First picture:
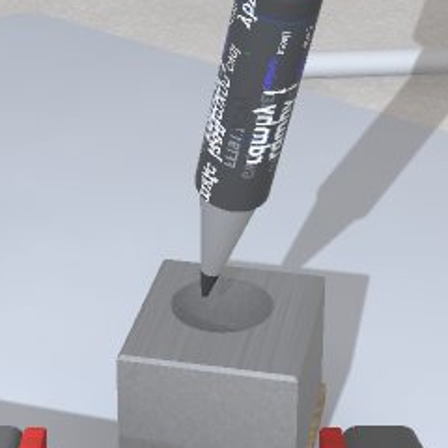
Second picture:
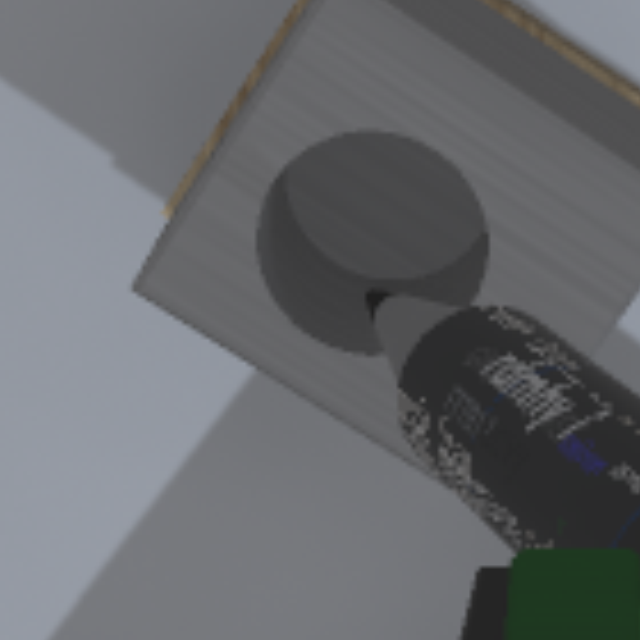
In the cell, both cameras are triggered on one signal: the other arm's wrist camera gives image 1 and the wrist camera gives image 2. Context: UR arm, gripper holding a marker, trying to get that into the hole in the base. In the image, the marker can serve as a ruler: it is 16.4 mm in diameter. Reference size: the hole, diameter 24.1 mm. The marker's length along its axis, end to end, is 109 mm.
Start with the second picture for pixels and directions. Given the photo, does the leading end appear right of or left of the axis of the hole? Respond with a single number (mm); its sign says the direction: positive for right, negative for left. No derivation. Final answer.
1.4
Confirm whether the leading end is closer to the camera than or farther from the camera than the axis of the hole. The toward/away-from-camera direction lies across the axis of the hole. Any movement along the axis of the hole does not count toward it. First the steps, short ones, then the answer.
The second picture: leading end at [372, 296], hole at [372, 244]
The first picture: leading end at [204, 294], hole at [222, 304]
Let g be the gap along the axis, d the offset away from the second picture's camera, and s the offset to the right in the second picture
s ≈ 1.4 mm
In the second picture it looks 5.1 mm out along the axis: 0.28 g + 0.96 d - 0.01 s = 5.1
In the first picture it looks 2.2 mm out along the axis: 0.85 g - 0.06 d - 0.53 s = 2.2
Solving: g = 3.8 mm, d = 4.2 mm
Answer: farther
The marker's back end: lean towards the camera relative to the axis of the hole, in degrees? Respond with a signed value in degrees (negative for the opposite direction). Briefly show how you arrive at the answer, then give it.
Leading end at [372, 296]
50 mm back along its center line: [532, 435]
If it were straight, that would be at [327, 466]
The difference has a component of 71.6 px closer to the camera
At about 10.98 px/mm, that's 71.6 / 10.98 = 6.5 mm
Its back end leans asin(6.5 / 50) = 7° that way, so its leading end points farther from the camera
Answer: 7
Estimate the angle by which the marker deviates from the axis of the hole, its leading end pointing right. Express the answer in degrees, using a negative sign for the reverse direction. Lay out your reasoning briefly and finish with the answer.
Leading end at [372, 296]
50 mm back along its center line: [532, 435]
If it were straight, that would be at [327, 466]
The difference has a component of 189.2 px right
At about 11.72 px/mm, that's 189.2 / 11.72 = 16.1 mm
Its back end leans asin(16.1 / 50) = 19° that way, so its leading end points left
Answer: -19
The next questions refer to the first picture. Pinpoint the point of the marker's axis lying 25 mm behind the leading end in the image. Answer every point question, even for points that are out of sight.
[223, 221]
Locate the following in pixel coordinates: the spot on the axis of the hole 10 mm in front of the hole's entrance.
[222, 267]
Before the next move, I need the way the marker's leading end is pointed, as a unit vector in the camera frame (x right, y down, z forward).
[-0.15, 0.74, 0.65]
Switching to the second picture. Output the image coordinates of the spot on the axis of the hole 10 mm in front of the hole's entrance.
[365, 272]
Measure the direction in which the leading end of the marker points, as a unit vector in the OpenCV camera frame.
[-0.35, -0.31, 0.89]
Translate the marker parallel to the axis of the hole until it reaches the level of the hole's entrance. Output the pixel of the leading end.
[375, 286]
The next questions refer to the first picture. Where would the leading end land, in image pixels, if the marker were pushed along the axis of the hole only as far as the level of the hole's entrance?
[204, 308]
